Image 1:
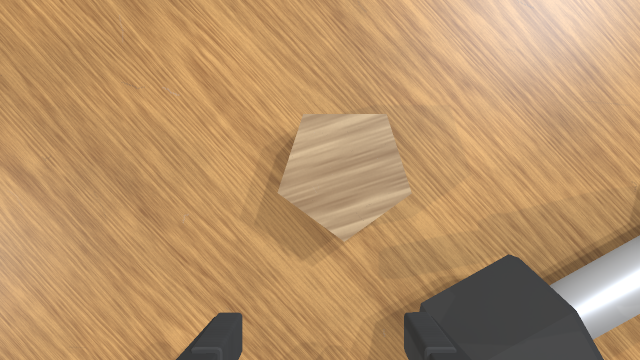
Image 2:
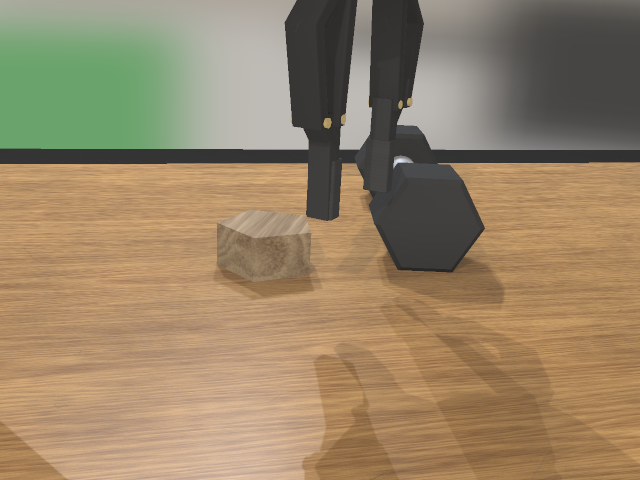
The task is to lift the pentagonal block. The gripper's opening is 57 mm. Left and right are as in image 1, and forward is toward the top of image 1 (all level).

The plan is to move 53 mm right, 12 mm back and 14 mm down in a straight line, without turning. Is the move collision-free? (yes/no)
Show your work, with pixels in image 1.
Path of the gripper's tip: [323, 332] to [460, 349]
Height above the table: 51 mm to 37 mm
After 7 mm, a finger hits the dumbbell at [451, 349].
Answer: no
